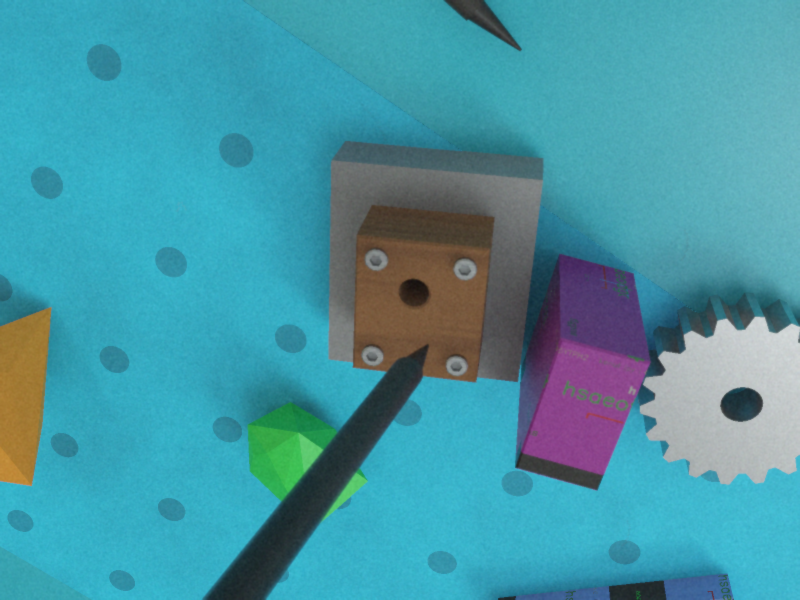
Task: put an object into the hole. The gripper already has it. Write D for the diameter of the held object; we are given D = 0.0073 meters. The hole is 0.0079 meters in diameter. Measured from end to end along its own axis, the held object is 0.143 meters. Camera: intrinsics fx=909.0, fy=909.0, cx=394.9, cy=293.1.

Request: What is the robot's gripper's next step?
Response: Swing the object's rear end 11° right and 3° to the far side, pivoting on its leading end. Move the object 6.9 mm left and 3.6 mm to the near side. Then slide it straight in.
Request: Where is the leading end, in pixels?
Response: [427, 345]
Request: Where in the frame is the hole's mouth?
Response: [413, 293]
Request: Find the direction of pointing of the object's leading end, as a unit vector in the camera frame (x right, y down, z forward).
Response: [0.32, -0.33, 0.89]
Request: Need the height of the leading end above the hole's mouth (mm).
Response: 17.1 mm
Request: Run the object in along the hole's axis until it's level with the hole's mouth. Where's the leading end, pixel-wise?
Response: [436, 313]
